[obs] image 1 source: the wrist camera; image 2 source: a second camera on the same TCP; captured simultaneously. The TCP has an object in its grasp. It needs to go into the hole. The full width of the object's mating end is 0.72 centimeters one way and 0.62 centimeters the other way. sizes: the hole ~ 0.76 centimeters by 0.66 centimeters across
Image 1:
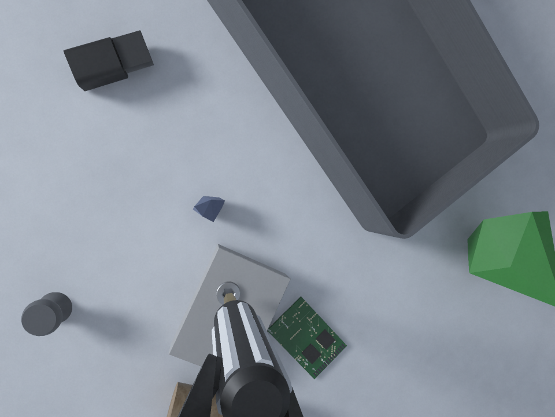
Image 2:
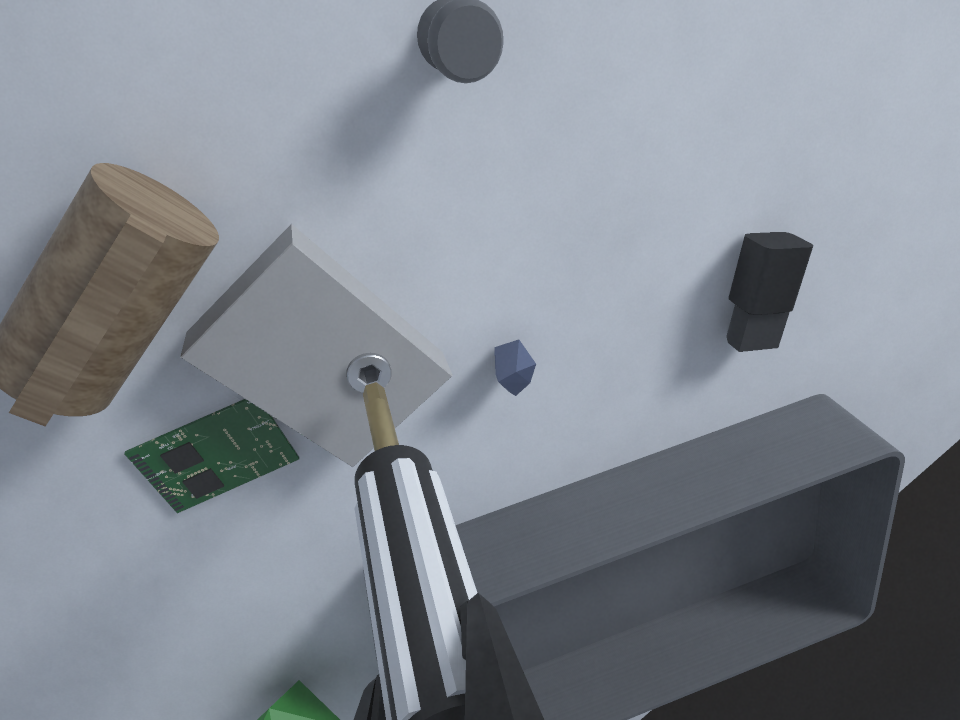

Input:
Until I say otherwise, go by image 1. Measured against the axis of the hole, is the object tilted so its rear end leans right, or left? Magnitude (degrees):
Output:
0 degrees
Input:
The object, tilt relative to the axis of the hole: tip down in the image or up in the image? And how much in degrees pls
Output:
0 degrees
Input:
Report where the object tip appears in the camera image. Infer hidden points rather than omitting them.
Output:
(229, 298)
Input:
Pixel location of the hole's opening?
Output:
(228, 294)
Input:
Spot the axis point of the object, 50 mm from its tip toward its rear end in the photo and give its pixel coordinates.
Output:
(236, 326)
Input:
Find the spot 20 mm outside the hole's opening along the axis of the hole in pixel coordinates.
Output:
(230, 303)
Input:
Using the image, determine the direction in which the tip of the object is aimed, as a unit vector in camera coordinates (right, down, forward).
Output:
[-0.19, -0.03, 0.98]
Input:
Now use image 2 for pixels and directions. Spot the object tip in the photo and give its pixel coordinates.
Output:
(373, 390)
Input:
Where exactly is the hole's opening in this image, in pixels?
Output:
(369, 375)
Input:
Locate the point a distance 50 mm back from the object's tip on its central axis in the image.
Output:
(397, 493)
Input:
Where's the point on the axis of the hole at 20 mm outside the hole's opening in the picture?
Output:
(377, 408)
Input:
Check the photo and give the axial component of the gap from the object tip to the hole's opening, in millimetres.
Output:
10 mm
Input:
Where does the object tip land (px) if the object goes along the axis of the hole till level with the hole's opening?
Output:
(369, 375)
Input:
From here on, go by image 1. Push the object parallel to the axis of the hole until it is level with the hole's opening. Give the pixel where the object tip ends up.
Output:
(228, 294)
